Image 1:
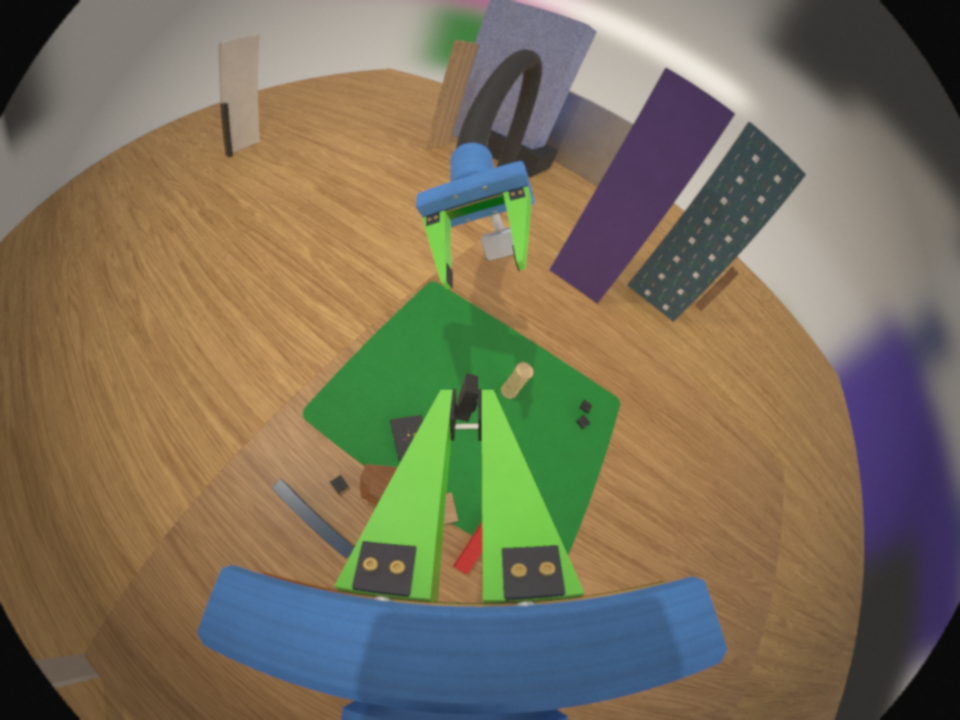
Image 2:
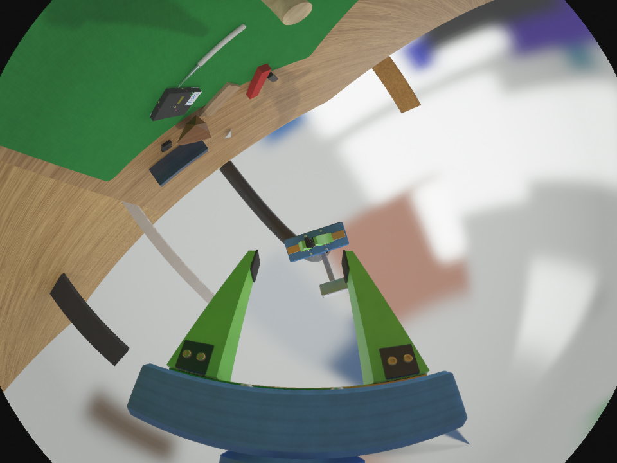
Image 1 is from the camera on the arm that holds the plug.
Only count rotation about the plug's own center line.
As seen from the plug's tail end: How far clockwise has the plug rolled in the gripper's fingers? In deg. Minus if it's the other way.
+18

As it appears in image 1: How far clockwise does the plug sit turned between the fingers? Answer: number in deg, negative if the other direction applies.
+18

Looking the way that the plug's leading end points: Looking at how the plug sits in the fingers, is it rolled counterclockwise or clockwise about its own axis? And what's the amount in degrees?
18 degrees clockwise

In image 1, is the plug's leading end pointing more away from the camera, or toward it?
Away
